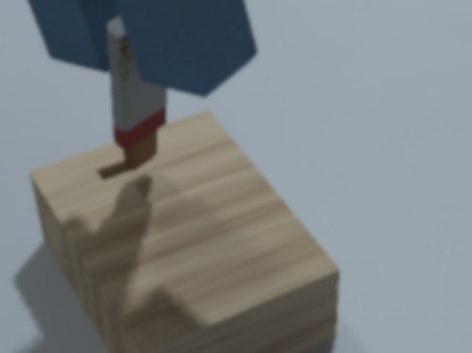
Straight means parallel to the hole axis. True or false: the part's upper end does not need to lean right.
true
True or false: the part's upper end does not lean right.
false
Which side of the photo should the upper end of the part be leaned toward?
The left.
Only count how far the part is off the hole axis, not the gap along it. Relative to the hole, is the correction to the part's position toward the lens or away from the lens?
Away from the lens
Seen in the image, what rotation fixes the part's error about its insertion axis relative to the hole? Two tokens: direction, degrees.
clockwise 14
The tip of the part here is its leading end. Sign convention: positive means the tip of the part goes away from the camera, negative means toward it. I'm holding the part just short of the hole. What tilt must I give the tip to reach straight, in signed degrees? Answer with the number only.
-17
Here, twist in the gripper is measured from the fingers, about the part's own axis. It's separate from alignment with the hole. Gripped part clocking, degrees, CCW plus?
-12°
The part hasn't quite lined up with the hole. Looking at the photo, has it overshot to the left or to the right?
It has overshot to the right.
